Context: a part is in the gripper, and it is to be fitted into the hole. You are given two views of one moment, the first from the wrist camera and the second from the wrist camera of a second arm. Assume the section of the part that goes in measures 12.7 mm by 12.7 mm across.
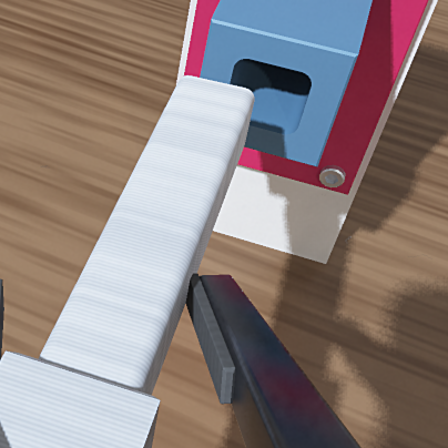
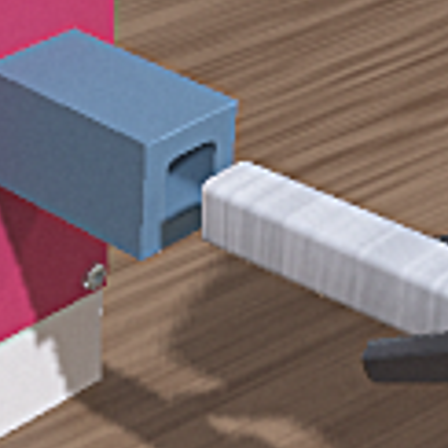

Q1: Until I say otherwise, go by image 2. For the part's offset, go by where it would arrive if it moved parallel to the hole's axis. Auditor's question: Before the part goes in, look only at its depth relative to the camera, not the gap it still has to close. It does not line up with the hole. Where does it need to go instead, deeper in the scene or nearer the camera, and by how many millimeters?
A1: Deeper in the scene, 9 mm
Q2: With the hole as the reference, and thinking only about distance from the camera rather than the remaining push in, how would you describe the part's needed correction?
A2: Further from the camera
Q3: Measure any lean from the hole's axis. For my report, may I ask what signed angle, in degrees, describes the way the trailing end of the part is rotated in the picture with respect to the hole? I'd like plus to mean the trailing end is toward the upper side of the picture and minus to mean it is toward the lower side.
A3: +2°
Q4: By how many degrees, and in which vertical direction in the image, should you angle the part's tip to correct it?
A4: 2° up
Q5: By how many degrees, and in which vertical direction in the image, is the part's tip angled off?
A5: 2° down
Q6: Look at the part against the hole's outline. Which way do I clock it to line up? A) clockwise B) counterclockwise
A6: A
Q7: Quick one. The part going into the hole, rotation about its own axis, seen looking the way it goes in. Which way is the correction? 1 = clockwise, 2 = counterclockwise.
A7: 1
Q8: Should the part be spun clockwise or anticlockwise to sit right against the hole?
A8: clockwise
